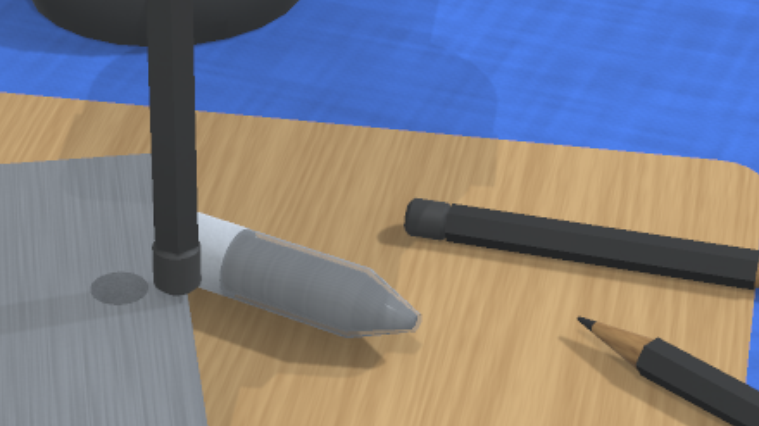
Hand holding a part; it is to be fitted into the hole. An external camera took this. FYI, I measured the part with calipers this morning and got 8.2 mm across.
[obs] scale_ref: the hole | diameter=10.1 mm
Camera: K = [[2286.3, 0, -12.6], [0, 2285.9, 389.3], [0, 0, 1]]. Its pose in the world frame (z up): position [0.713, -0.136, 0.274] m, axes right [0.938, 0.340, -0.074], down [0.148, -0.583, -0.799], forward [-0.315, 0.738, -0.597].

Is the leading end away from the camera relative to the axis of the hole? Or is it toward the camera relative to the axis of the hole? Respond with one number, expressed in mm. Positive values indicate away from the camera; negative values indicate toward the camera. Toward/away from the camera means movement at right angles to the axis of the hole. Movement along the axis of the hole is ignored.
-2
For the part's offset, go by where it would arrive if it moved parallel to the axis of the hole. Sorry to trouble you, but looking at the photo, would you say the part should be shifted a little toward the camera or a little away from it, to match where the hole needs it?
away
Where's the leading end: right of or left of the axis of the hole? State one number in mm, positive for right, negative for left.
10
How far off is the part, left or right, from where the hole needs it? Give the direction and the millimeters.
10 mm right
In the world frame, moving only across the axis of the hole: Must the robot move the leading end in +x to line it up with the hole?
No
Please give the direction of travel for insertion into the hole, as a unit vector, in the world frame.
[0.00, 0.00, -1.00]
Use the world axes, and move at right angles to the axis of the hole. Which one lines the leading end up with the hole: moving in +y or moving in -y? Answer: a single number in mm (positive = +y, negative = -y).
-1
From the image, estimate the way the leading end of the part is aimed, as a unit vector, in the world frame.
[0.00, 0.00, -1.00]
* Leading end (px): (177, 285)
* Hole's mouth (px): (119, 288)
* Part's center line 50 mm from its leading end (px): (169, 24)
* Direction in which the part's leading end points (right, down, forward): [0.07, 0.80, 0.60]
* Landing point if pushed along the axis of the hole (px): (177, 291)
